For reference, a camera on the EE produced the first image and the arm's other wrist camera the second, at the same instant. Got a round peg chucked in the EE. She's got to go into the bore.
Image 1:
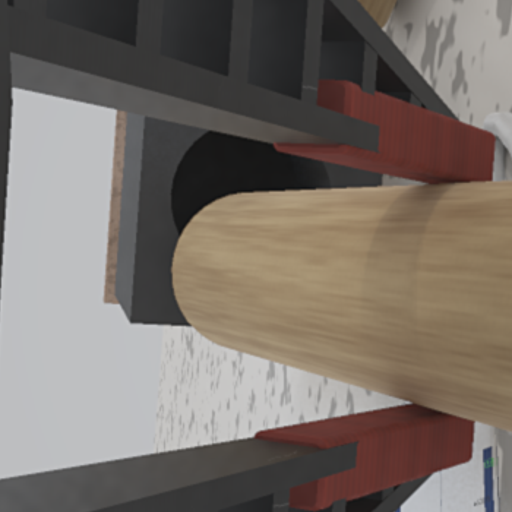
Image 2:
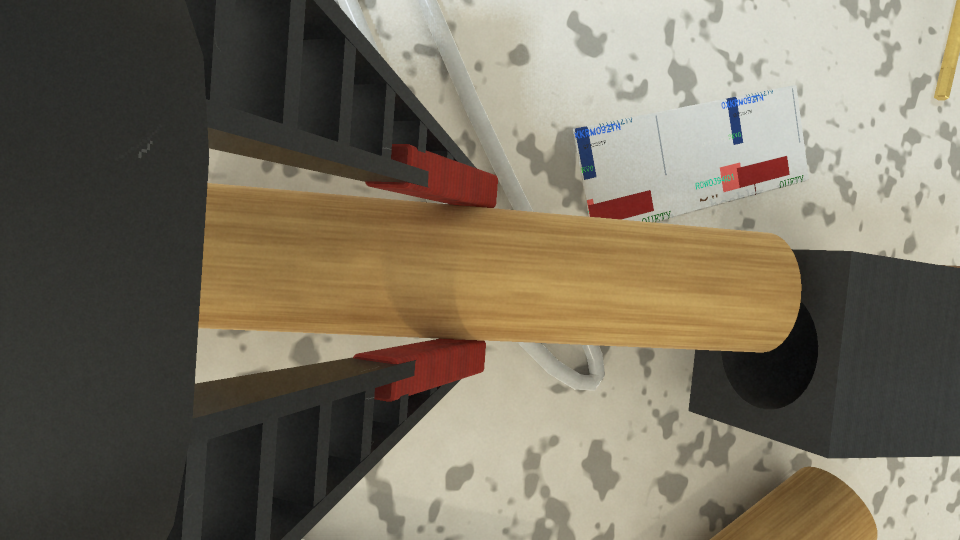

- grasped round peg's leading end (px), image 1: (250, 272)
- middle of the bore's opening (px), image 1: (253, 200)
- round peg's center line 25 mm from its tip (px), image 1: (303, 278)
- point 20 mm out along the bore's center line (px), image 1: (272, 201)
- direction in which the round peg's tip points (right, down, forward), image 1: [-0.50, -0.05, 0.86]
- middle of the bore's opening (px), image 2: (765, 347)
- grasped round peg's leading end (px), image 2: (760, 292)
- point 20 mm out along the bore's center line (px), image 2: (701, 342)
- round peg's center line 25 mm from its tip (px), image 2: (665, 285)
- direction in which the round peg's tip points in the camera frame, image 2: [0.97, 0.07, 0.24]
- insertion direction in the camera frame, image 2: [0.90, 0.10, 0.42]
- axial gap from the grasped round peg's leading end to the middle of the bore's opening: 3.9 mm
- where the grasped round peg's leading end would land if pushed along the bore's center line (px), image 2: (772, 293)
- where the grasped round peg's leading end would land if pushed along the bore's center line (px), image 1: (246, 270)
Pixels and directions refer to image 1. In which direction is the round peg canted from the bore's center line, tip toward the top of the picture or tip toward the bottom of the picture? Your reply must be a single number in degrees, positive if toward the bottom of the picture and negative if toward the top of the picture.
1
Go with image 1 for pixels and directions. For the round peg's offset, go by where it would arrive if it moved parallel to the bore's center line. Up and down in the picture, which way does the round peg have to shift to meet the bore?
Up
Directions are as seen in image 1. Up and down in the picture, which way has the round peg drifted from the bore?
Down
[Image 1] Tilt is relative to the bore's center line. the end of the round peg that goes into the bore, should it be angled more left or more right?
right
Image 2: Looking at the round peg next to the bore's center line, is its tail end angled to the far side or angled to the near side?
far side
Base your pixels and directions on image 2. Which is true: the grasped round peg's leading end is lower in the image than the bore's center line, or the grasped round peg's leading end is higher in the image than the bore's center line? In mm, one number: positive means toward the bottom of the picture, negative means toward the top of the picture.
-12.9
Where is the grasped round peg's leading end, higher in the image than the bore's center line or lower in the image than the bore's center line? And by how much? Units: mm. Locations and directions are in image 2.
12.9 mm higher
